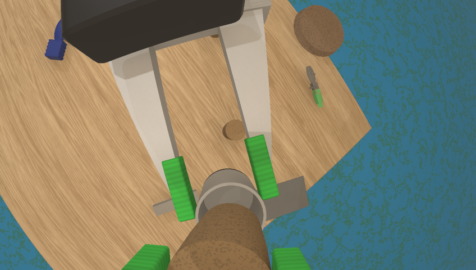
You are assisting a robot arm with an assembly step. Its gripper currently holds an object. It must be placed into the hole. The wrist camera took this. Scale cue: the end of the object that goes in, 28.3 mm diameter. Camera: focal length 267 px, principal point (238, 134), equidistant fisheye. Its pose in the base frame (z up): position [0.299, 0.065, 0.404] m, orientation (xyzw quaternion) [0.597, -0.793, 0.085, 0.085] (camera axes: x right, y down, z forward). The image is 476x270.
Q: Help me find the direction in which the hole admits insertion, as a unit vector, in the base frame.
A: [0.00, -0.18, -0.98]
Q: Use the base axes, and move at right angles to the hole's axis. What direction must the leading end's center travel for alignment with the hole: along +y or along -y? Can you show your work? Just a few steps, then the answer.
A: Move right ≈ 1.0 mm, along [-0.17, -0.97, 0.17]
Move farther from the camera ≈ -2.8 mm, along [-0.98, 0.17, -0.03]
y: 1.0 × -0.97 + -2.8 × 0.17 = -1.4 mm
Answer: -y
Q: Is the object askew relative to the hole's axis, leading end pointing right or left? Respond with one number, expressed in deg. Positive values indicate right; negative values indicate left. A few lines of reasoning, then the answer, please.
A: Leading end at (230, 232)
20 mm back along its center line: (225, 256)
If it were straight, that would be at (232, 254)
The difference has a component of 7.8 px left
At about 3.02 px/mm, that's 7.8 / 3.02 = 2.6 mm
Its rear end leans asin(2.6 / 20) = 7° that way, so its leading end points right
Answer: +7
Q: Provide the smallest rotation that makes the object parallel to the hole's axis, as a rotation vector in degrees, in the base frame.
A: [8, 1, 0]
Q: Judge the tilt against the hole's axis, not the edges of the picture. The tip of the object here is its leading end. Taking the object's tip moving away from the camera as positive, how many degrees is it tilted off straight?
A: -2°
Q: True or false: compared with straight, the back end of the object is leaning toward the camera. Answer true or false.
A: false
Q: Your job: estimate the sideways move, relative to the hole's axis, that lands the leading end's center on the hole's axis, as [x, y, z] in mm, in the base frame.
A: [2.6, -1.5, 0.3]
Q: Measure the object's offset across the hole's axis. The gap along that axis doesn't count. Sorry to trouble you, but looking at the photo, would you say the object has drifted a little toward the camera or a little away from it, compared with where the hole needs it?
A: away
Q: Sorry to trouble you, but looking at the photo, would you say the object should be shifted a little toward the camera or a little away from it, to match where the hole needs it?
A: toward
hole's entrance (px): (230, 217)
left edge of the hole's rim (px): (198, 220)
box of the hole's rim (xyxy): [198, 185, 263, 246]
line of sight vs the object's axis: 25°
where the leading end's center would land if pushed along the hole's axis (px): (229, 223)
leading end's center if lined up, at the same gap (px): (232, 225)
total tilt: 8°
